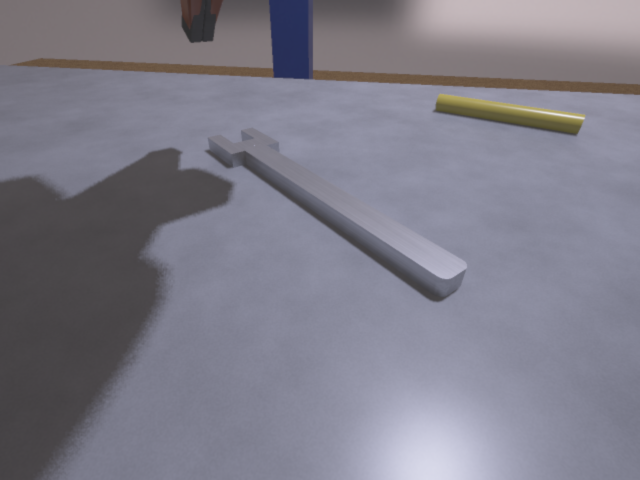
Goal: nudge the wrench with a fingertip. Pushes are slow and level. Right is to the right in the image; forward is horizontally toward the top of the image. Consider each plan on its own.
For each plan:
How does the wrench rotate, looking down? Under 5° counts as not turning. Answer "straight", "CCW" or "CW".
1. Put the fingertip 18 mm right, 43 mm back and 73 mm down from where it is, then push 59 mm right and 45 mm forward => CW
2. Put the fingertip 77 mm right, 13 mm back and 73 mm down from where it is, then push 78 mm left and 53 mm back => CCW
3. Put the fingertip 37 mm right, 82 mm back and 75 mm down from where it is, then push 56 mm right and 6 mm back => CCW
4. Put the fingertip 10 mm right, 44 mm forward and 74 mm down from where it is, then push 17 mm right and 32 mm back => straight
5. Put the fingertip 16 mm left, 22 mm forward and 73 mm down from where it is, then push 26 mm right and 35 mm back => straight
